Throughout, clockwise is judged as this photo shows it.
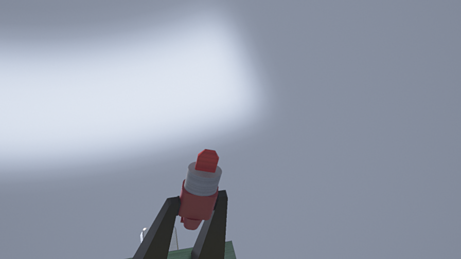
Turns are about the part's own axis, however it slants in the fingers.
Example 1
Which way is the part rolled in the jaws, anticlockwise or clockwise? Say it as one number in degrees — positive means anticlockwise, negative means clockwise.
-18
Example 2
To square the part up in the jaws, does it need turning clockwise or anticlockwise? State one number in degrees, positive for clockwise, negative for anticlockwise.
-18
